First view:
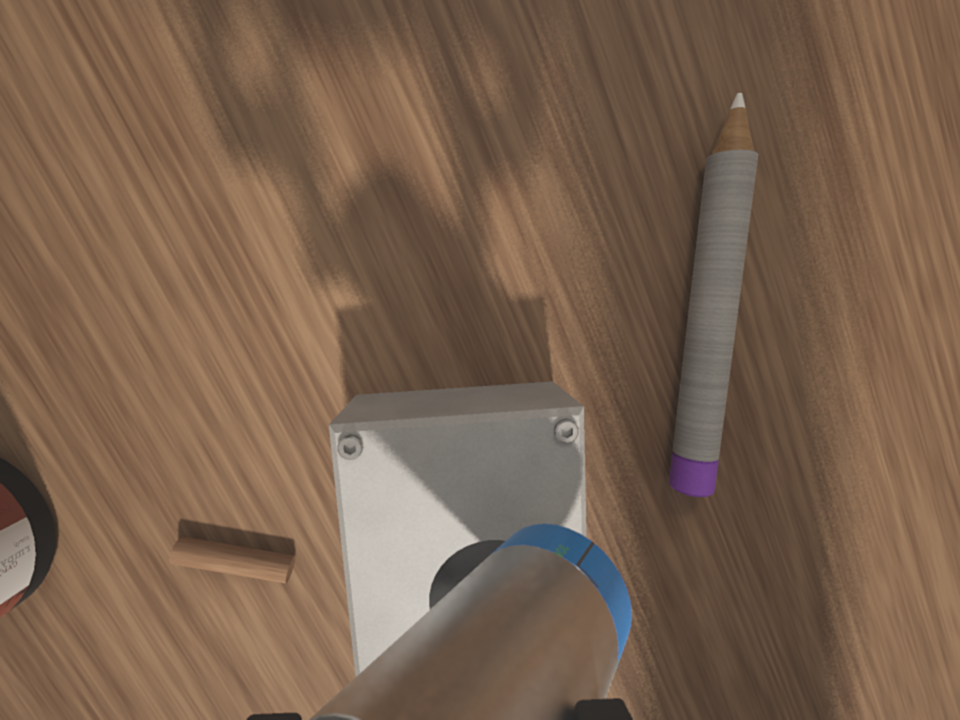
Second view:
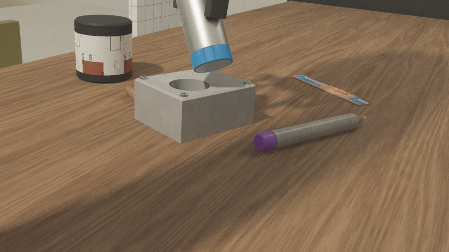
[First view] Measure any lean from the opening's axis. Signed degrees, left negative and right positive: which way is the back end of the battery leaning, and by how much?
-32°
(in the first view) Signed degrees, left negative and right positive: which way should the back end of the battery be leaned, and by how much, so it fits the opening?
+32°
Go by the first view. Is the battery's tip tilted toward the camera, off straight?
No.
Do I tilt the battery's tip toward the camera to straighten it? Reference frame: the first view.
Yes.
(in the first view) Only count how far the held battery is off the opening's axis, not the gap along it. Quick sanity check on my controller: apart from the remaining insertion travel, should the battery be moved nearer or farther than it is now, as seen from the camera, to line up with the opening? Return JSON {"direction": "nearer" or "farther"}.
{"direction": "farther"}
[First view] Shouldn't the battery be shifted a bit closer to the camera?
No
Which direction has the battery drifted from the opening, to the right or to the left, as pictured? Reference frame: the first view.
It has drifted to the right.
